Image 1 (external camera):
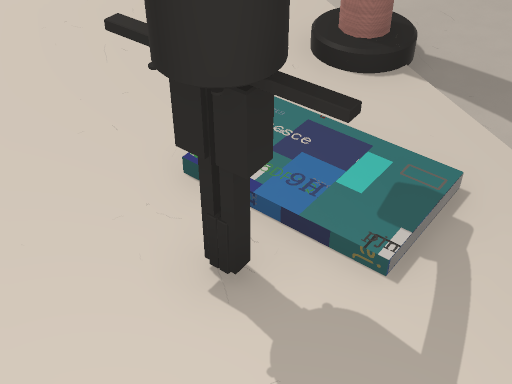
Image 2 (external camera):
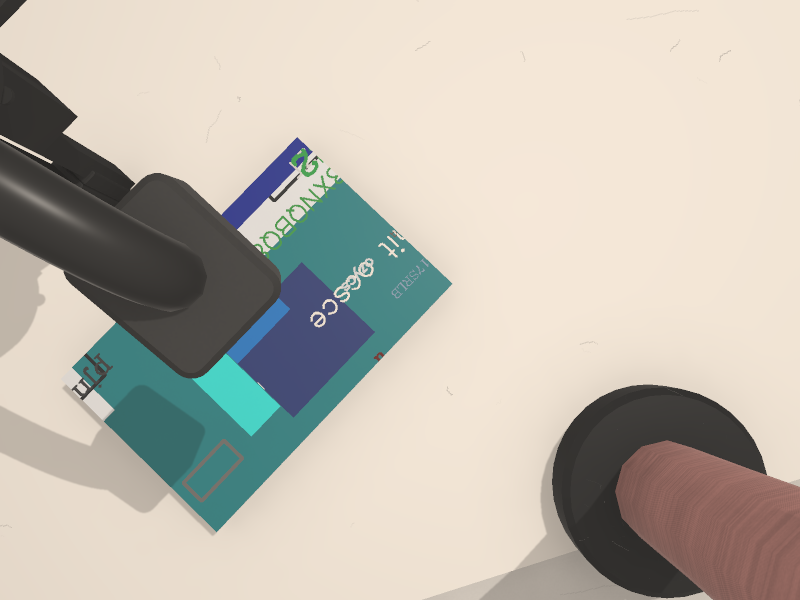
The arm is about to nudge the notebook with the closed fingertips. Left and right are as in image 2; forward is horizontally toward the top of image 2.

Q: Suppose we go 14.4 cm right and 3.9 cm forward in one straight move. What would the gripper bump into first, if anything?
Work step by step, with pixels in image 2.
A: Path of the gripper's tip: (110, 192) to (421, 110)
Height above the table: 0.5 cm to 0.5 cm
After 7.6 cm, a finger hits the notebook at (269, 165).
Answer: The notebook
